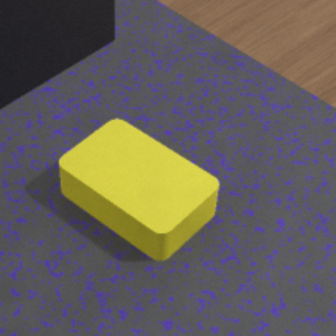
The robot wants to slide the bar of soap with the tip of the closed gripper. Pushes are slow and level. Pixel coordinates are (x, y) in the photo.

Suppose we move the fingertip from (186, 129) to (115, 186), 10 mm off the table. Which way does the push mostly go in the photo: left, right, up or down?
left

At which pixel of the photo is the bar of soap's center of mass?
(137, 186)

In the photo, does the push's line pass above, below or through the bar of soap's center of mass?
Above it

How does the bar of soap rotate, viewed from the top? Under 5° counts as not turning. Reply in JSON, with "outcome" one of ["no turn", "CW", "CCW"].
{"outcome": "CCW"}
